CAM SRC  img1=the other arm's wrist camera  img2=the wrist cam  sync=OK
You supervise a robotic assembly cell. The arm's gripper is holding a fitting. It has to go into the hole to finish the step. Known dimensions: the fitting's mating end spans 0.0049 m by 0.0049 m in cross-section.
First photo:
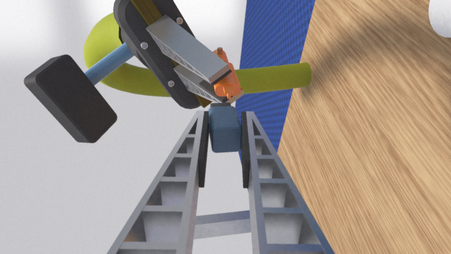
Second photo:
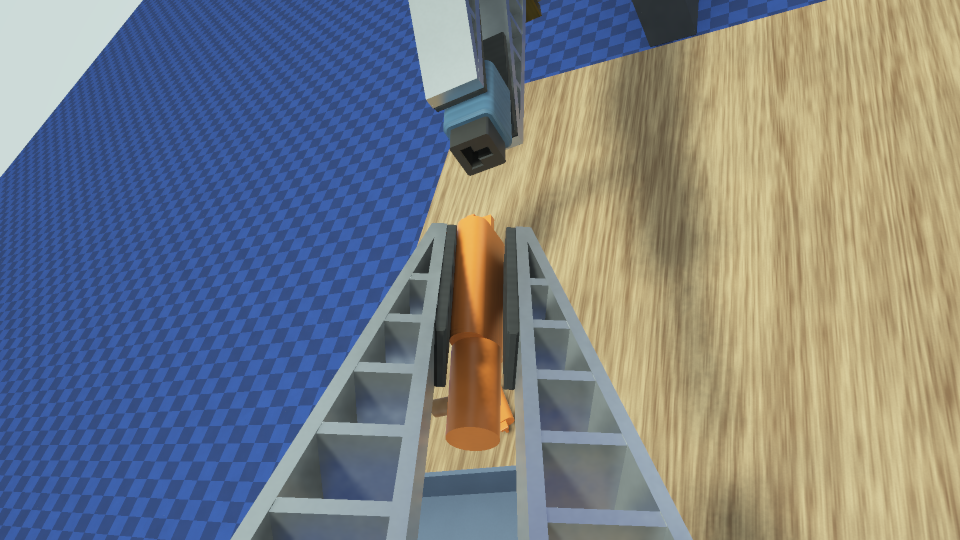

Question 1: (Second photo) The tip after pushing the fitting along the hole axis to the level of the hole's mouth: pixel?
(482, 176)
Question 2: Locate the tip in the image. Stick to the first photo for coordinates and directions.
(229, 94)
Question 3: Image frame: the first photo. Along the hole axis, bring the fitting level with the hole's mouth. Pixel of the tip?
(233, 107)
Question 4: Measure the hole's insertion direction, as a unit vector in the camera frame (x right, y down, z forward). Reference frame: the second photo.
[-0.01, -0.78, 0.63]
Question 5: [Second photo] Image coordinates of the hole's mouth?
(477, 155)
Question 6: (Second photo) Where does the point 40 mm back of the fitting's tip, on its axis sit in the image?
(474, 390)
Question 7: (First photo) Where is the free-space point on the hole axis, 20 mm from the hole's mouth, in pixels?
(215, 92)
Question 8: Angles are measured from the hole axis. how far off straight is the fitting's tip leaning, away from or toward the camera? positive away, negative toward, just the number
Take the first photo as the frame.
+2°
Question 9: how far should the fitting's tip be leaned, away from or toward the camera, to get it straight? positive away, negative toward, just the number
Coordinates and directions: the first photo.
-2°
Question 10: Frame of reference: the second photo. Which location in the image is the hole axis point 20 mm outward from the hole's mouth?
(477, 225)
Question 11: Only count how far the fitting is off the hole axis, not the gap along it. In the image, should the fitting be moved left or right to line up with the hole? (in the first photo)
Left
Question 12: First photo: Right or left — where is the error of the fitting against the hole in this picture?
Right
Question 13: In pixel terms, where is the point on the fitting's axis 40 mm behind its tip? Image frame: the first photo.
(220, 62)
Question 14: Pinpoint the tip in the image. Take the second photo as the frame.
(482, 219)
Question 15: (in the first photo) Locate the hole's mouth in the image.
(220, 111)
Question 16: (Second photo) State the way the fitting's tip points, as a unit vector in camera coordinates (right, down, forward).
[0.02, -0.79, 0.62]
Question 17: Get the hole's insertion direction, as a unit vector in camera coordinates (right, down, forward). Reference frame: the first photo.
[0.14, 0.51, -0.85]
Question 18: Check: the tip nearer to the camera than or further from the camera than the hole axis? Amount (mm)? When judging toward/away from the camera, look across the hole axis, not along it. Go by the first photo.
Nearer, 0.5 mm
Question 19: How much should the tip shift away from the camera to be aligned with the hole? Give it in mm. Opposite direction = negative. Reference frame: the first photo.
0.5
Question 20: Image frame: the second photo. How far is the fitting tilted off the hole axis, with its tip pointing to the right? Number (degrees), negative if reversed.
2
